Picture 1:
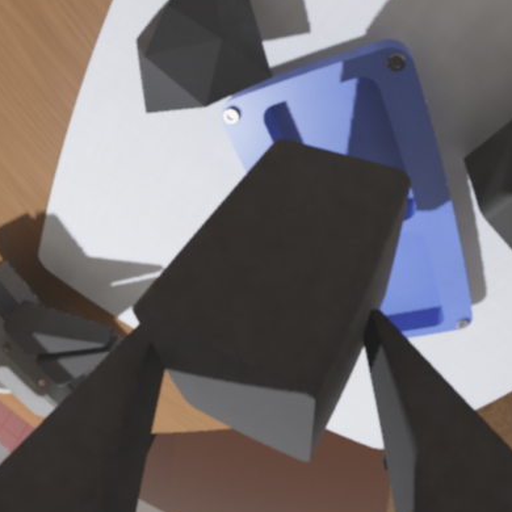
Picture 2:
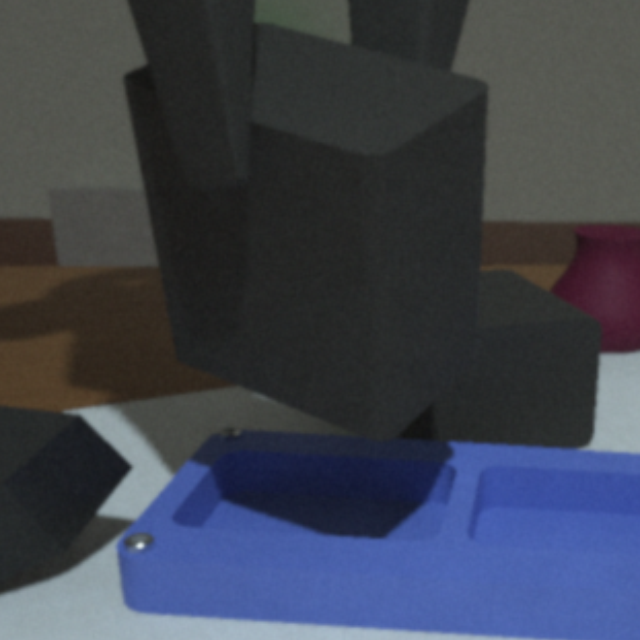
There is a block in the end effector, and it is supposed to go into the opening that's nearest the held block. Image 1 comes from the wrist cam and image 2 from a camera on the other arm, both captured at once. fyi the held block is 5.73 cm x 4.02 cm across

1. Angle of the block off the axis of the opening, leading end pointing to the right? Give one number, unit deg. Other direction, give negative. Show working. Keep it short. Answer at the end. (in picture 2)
Leading end at (329, 353)
50 mm back along its center line: (313, 138)
If it were straight, that would be at (320, 118)
The difference has a component of 8.3 px to the left
At about 5.13 px/mm, that's 8.3 / 5.13 = 1.6 mm
Its back end leans asin(1.6 / 50) = 2° that way, so its leading end points to the right
Final answer: 2
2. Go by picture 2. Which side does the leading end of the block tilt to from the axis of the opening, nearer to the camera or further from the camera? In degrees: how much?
Further, 17°
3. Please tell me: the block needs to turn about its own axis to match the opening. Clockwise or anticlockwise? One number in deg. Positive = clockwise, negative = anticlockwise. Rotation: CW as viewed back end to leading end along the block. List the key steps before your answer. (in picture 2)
Across its leading end, its midline runs from (227, 315) to (438, 395)
Matched to the opening, that would run from (202, 342) to (456, 365)
So it's rolled about 24° clockwise
Final answer: -24
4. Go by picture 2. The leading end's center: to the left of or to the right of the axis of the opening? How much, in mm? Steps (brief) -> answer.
Leading end at (329, 353), opening at (322, 491)
Gap along the axis ≈ 34.4 mm
Pushed straight in, it lands at (334, 493)
Its miss has a component of 11.3 px to the right
Scale that way ≈ 4.27 px/mm
Offset = 11.3 / 4.27 = 2.6 mm
Final answer: Right, 2.6 mm
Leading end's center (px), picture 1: (334, 228)
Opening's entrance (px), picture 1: (343, 165)
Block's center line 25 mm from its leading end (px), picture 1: (299, 289)
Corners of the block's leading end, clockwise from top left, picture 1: (271, 135), (413, 172), (383, 302), (279, 265)
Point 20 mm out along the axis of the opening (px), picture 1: (337, 195)
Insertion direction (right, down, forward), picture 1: [0.22, -0.52, 0.83]
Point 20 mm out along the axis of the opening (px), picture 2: (319, 413)
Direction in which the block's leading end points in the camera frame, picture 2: [-0.06, 0.75, 0.66]
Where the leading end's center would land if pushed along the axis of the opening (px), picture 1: (344, 172)
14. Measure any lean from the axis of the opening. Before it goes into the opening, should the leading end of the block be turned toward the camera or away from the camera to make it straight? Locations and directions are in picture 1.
away
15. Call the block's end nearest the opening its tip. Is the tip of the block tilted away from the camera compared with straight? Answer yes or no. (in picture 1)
no
